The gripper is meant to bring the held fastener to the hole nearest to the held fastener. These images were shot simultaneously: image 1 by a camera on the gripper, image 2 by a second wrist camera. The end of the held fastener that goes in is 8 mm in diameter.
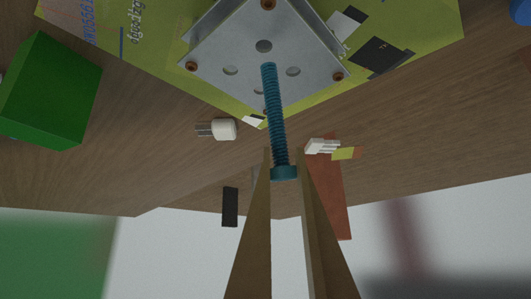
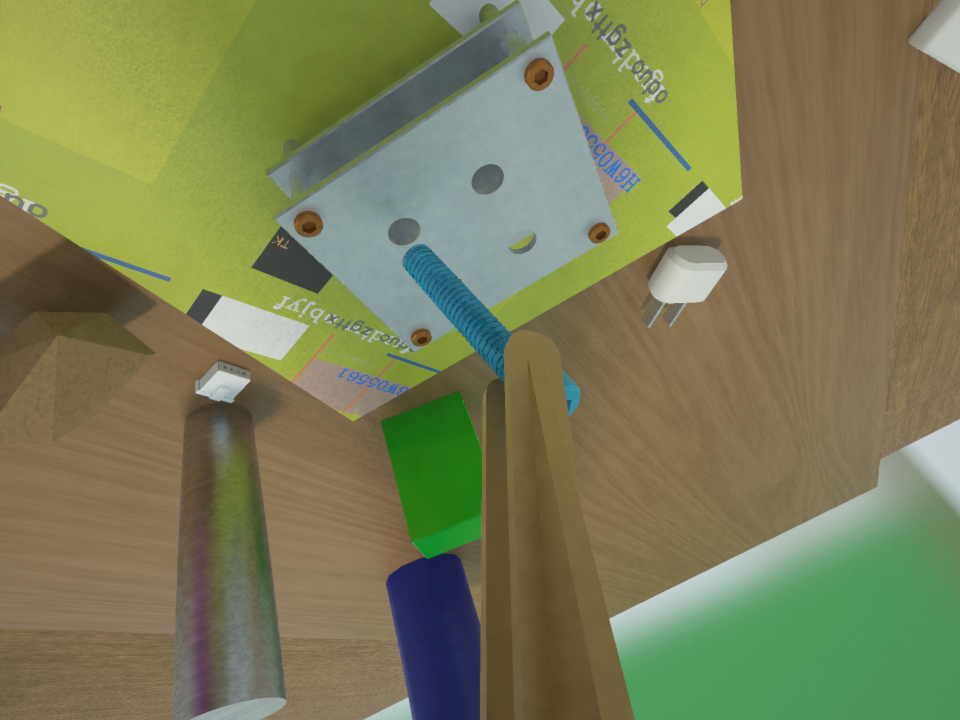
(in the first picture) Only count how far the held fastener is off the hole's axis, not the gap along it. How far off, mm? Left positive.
-1.7 mm
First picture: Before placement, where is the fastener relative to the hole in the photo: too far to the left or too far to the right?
It's too far to the right.
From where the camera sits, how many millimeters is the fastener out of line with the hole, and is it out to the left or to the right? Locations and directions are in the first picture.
1.7 mm, to the right
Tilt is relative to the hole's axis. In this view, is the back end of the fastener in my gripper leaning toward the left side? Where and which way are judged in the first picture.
No
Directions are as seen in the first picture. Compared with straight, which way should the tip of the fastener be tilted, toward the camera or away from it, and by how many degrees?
Away from the camera, 14°
